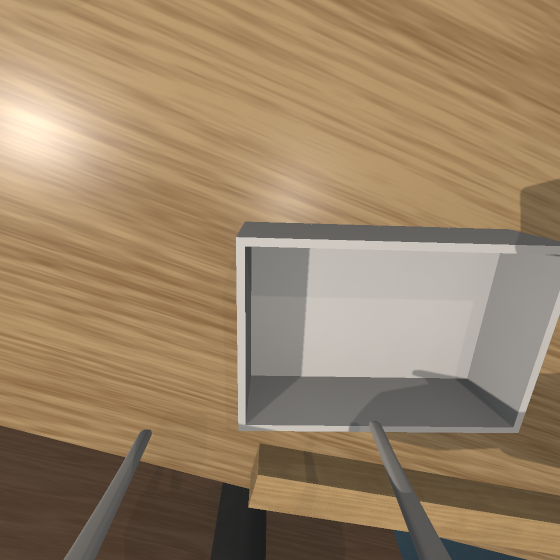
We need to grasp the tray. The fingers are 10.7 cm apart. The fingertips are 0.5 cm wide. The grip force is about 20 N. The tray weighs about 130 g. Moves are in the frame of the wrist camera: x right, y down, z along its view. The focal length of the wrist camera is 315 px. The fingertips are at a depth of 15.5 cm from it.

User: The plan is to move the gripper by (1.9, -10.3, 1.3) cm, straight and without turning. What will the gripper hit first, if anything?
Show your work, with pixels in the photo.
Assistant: Path of the gripper's tip: (260, 428) to (298, 222)
Height above the table: 6.2 cm to 1.7 cm
After 9.2 cm, a finger hits the tray at (425, 250).
Answer: The tray

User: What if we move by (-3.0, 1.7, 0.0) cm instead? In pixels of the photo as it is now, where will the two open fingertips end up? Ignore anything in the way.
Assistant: (90, 466) and (308, 458)

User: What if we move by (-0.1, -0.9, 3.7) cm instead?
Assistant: (175, 388) and (350, 382)

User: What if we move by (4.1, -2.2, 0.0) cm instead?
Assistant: (235, 387) and (451, 379)
